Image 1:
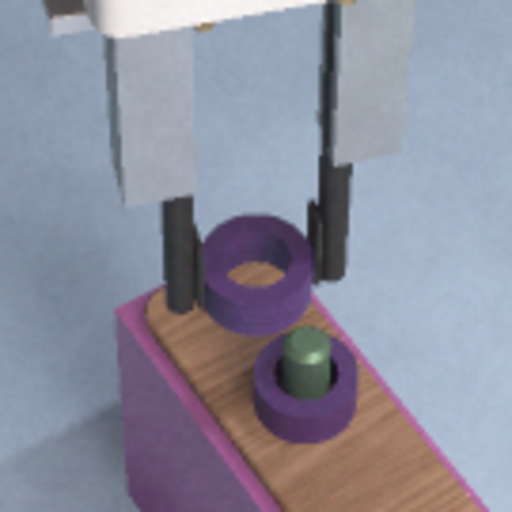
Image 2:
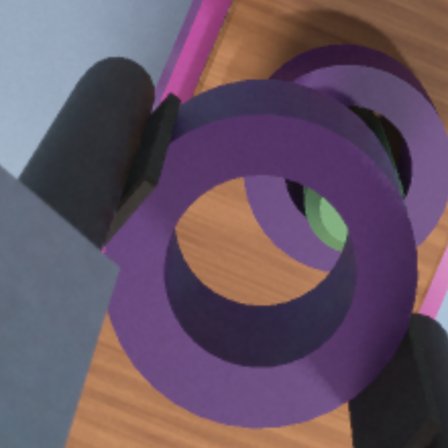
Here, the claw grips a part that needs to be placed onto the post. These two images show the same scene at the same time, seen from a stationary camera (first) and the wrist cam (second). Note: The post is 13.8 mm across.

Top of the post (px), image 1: [307, 340]
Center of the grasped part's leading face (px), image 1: [255, 290]
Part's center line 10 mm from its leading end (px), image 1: [255, 268]
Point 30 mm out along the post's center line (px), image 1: [310, 278]
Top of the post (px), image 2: [355, 208]
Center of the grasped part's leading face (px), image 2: [261, 219]
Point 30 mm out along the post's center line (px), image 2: [374, 303]
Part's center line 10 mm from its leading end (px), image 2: [261, 254]
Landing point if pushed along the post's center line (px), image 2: [263, 137]
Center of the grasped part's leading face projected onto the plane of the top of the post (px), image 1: [255, 354]

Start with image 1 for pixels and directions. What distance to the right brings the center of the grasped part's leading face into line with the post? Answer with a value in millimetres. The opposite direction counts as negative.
15.1

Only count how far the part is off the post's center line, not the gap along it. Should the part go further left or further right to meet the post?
right

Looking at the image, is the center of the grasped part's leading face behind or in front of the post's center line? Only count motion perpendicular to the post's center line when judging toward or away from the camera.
In front

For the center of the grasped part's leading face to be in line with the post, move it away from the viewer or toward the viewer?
Away
